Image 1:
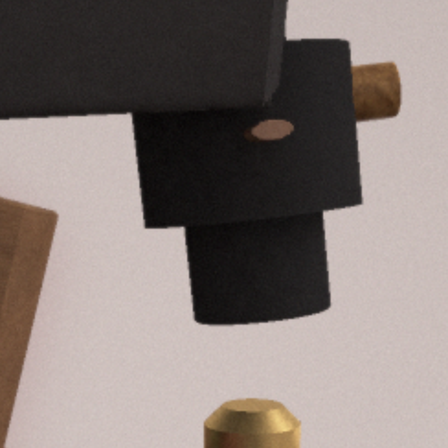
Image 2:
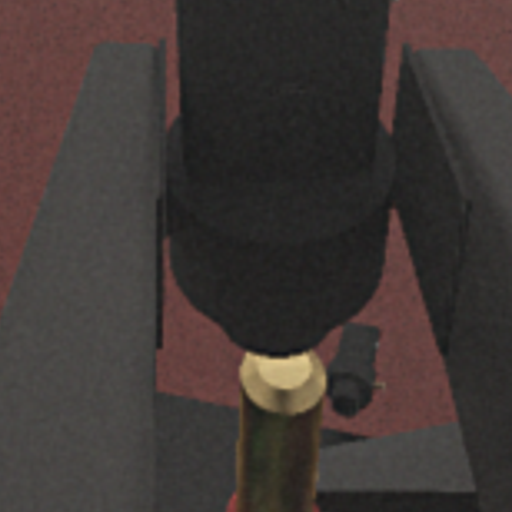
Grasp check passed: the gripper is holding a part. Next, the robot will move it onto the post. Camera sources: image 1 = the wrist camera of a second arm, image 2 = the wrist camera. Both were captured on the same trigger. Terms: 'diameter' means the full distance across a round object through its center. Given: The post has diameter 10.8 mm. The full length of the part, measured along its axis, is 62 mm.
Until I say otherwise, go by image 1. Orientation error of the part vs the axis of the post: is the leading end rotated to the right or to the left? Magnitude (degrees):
Right, 6°

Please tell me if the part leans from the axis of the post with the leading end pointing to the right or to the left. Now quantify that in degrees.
Right, 6°

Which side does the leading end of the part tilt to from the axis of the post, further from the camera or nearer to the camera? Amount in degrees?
Nearer, 1°

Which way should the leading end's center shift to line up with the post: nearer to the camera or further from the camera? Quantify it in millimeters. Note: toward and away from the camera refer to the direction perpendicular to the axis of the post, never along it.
Nearer, 1.6 mm

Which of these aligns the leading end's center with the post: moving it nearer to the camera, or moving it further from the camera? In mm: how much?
Nearer, 1.6 mm

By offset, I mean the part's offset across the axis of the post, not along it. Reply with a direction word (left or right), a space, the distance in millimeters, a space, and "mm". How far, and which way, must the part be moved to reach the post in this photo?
left 1.1 mm

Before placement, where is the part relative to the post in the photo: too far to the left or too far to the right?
It's too far to the right.
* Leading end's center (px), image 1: [262, 314]
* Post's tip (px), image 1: [252, 404]
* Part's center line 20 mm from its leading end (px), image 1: [244, 128]
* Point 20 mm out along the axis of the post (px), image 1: [252, 222]
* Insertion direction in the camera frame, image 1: [0.01, 0.98, 0.21]
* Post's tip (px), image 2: [283, 364]
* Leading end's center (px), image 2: [274, 303]
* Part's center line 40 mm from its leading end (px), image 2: [280, 67]
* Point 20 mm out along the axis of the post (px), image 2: [290, 252]
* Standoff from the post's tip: 9.9 mm
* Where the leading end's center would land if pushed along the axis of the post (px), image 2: [271, 356]
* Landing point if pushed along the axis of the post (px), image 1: [261, 401]

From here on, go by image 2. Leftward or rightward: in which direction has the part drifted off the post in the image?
Leftward

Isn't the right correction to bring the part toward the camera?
Yes

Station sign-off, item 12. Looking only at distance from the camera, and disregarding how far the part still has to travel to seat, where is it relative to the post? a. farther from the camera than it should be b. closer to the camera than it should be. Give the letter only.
a
